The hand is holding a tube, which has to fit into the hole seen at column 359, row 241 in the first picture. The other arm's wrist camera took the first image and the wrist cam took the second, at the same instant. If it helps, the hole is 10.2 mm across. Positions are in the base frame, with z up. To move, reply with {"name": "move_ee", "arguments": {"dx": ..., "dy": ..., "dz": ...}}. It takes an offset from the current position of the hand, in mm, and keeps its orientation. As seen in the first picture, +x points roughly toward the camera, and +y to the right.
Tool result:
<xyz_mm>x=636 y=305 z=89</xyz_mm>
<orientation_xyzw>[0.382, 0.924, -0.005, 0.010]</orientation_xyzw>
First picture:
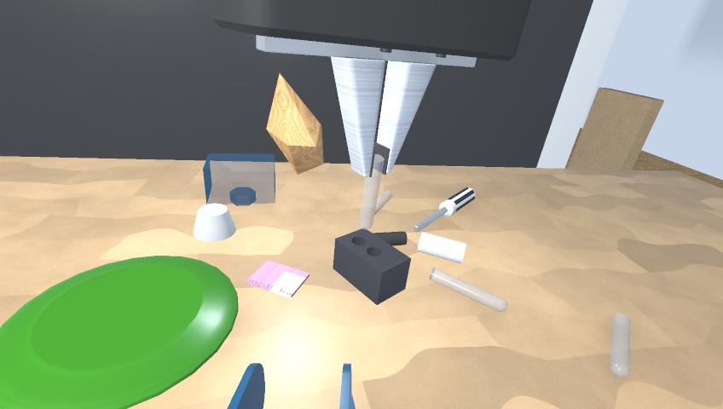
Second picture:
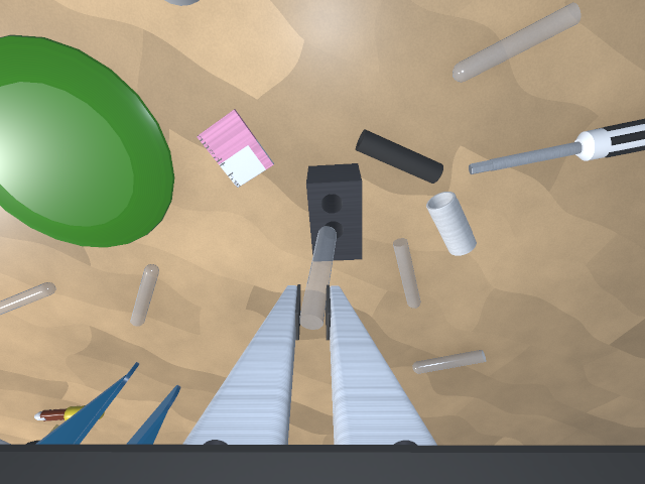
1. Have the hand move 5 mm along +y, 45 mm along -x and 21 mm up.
{"name": "move_ee", "arguments": {"dx": -45, "dy": 5, "dz": 21}}

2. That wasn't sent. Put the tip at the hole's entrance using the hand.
{"name": "move_ee", "arguments": {"dx": -6, "dy": -3, "dz": -14}}
